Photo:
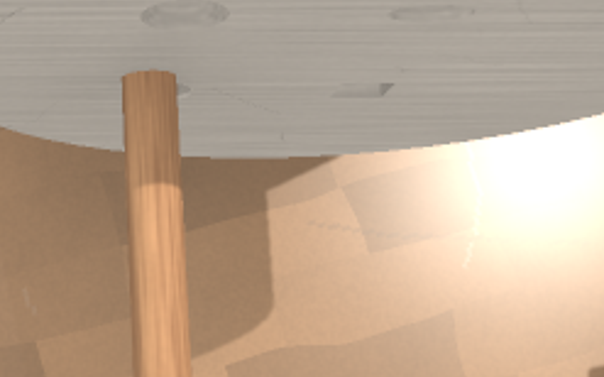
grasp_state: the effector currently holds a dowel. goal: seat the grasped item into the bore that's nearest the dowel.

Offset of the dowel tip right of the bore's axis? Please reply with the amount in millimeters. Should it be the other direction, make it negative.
-1
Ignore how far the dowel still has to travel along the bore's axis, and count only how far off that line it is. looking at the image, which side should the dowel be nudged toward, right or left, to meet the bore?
right
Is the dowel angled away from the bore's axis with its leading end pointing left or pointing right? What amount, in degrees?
left, 1°
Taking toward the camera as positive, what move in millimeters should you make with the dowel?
-6 mm
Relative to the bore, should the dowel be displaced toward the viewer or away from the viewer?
Away from the viewer
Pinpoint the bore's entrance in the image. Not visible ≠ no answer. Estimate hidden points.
(162, 92)
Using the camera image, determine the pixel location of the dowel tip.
(148, 77)
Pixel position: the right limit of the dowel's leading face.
(176, 76)
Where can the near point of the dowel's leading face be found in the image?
(148, 70)
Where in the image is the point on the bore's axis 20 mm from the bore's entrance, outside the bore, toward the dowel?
(169, 291)
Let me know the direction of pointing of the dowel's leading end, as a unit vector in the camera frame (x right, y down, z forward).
[-0.03, -0.96, 0.27]
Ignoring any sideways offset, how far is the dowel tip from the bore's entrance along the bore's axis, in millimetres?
0 mm
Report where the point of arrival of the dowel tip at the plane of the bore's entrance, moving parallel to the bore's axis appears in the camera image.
(148, 74)
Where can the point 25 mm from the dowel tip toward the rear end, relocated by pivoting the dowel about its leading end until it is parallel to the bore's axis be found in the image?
(157, 344)
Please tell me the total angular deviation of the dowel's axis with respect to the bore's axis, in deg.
3°
